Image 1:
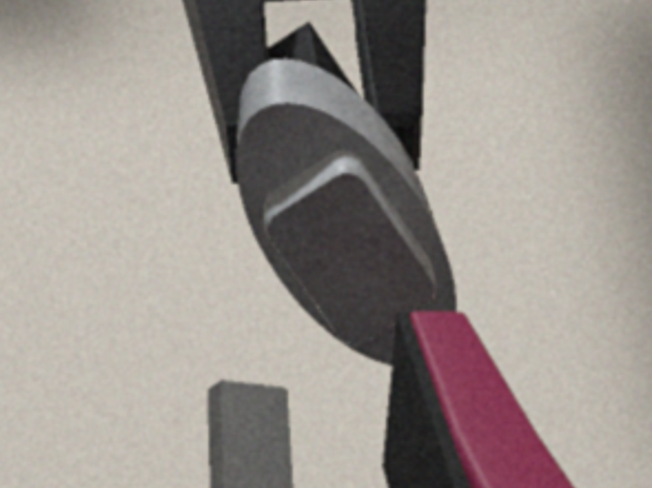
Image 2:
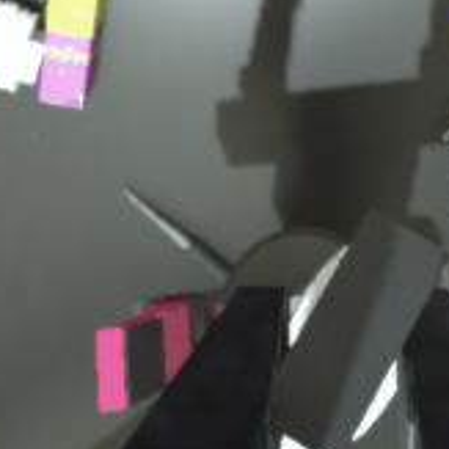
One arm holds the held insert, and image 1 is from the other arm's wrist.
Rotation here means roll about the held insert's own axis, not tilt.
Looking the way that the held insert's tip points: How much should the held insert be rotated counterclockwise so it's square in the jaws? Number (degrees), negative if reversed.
30
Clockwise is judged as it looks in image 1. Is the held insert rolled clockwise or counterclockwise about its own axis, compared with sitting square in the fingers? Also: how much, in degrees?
30 deg counterclockwise
